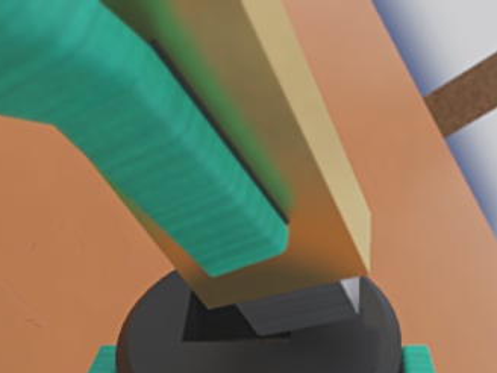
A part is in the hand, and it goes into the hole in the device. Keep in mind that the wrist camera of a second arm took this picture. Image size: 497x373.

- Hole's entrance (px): (239, 314)
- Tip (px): (311, 299)
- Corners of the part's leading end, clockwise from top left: (269, 283), (359, 263), (357, 317), (262, 335)
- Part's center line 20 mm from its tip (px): (253, 201)
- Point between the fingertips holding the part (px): (256, 202)
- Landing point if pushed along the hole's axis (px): (311, 317)
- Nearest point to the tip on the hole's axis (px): (236, 296)
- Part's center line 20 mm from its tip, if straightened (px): (308, 186)
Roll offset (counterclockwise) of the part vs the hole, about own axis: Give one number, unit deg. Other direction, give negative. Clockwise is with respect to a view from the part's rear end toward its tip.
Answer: -3.8
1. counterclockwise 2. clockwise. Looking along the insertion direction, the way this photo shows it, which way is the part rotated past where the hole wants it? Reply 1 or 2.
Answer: 2
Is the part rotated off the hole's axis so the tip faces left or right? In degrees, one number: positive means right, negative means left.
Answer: 20.9
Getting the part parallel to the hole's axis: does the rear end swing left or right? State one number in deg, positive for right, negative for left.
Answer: 20.9
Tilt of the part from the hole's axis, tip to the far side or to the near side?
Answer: Far side
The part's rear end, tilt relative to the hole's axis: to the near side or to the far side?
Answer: Near side
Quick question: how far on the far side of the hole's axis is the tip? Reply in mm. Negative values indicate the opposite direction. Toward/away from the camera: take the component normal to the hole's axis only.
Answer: -2.0
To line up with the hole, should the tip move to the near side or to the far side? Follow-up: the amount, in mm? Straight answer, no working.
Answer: 2.0 mm to the far side
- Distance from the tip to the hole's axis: 11.3 mm
